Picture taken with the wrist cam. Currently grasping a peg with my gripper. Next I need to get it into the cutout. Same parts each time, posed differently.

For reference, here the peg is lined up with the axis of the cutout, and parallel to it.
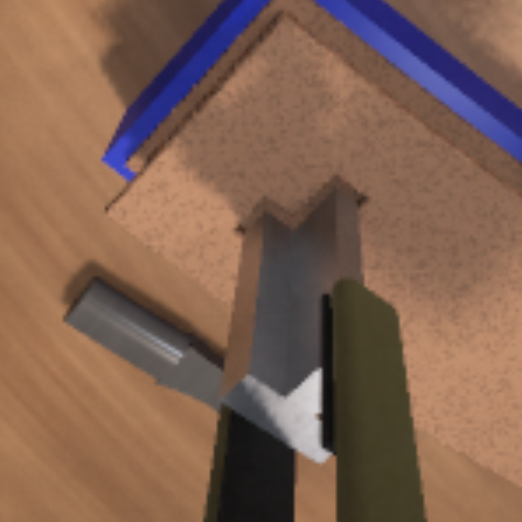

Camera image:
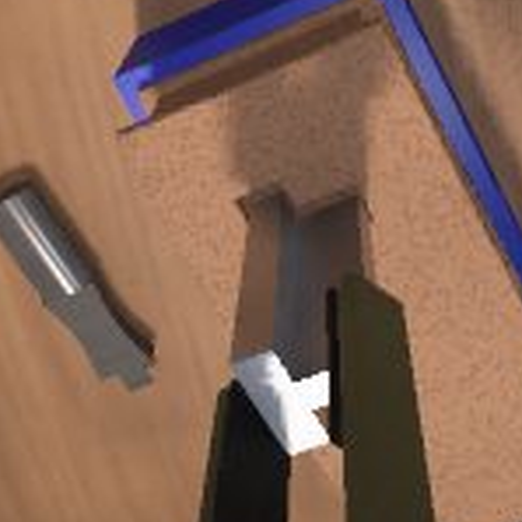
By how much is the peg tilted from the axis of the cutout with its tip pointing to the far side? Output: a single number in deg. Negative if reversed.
0.1
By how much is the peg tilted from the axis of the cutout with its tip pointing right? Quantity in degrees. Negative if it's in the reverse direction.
-0.2
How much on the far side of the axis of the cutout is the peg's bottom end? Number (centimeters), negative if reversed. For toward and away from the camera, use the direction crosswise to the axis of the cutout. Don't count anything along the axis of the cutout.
0.00
